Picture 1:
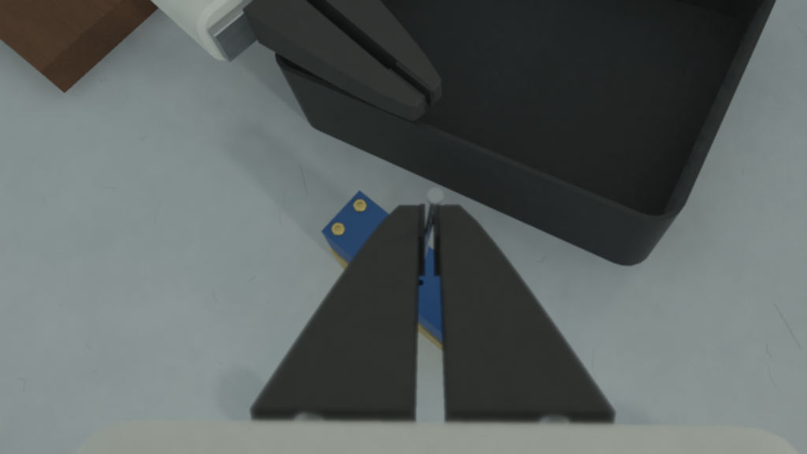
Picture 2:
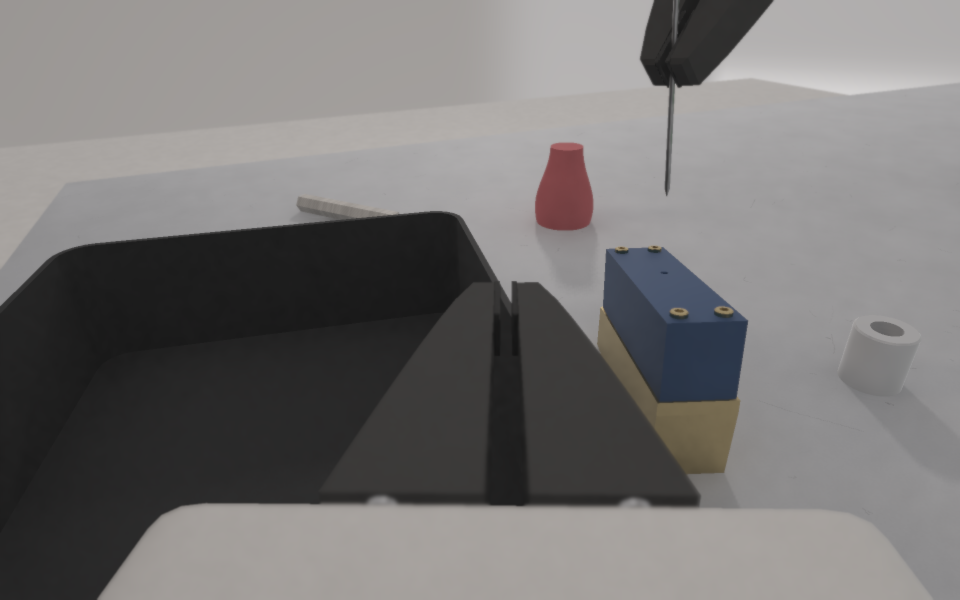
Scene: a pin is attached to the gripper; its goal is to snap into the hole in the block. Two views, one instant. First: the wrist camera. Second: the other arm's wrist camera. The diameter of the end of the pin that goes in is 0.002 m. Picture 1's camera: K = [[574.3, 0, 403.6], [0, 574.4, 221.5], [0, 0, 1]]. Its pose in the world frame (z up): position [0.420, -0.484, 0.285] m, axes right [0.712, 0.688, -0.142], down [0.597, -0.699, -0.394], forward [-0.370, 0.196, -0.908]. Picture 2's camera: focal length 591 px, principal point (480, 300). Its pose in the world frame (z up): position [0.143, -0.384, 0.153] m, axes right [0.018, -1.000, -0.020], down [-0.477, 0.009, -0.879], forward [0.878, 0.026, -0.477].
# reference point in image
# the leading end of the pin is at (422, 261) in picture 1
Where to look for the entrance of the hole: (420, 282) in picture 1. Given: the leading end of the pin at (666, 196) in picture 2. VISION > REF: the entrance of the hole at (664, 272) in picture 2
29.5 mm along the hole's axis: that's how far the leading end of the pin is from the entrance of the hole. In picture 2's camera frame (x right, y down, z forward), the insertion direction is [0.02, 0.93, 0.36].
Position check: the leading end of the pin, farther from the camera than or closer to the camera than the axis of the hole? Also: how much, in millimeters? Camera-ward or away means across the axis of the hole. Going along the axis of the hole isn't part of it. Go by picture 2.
closer, 0.5 mm
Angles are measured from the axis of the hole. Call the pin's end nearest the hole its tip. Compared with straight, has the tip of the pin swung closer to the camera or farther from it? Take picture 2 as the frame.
closer
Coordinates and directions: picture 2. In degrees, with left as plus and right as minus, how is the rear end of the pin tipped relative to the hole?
+2°
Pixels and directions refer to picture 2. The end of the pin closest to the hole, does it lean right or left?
It leans right.
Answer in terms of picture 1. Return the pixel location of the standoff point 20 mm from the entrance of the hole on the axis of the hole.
(419, 271)
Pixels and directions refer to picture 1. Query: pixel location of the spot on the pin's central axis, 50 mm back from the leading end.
(429, 222)
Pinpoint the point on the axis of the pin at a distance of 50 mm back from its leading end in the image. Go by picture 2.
(673, 49)
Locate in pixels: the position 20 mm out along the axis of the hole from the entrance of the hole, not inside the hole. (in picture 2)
(669, 221)
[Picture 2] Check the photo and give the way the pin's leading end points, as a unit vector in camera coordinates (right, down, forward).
[0.05, 0.95, 0.30]
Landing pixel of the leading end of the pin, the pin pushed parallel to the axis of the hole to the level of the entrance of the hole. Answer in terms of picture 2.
(659, 272)
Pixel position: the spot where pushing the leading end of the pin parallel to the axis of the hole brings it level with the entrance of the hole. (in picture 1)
(422, 279)
